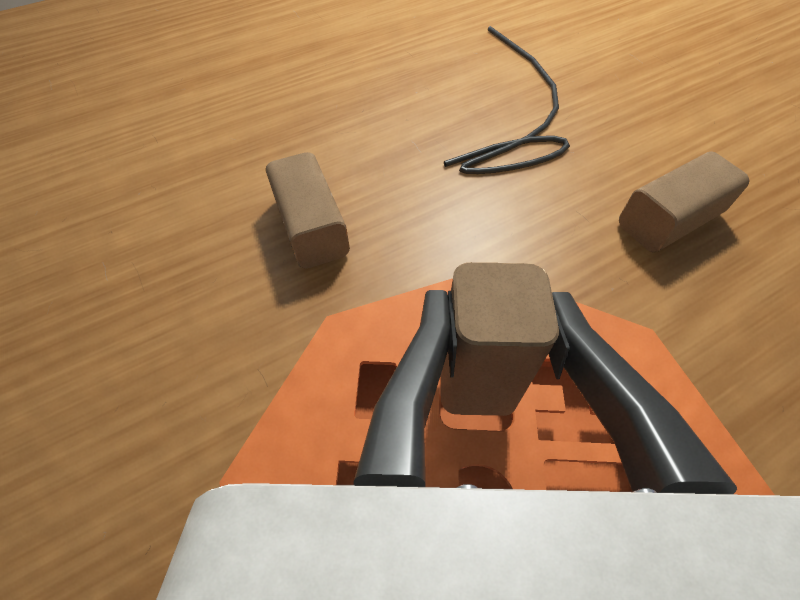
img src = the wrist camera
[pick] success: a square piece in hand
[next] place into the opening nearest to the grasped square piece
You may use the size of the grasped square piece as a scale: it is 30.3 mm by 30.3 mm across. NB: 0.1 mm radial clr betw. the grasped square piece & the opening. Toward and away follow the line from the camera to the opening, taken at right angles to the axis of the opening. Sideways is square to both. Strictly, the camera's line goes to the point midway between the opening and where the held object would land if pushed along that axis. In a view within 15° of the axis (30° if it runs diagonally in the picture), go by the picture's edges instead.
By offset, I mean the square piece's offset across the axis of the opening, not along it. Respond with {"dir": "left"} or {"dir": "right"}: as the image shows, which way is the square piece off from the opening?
{"dir": "left"}
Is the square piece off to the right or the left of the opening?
It's off to the left.
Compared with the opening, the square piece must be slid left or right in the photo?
Right
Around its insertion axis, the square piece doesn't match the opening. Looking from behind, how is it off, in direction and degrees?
Counter-clockwise by 2°
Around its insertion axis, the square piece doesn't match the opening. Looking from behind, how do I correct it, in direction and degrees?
Clockwise by 2°
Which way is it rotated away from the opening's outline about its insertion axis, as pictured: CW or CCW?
CCW
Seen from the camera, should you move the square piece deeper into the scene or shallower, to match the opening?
Shallower
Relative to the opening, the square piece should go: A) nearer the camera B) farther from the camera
A
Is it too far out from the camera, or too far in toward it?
Too far out from the camera, 1 mm.
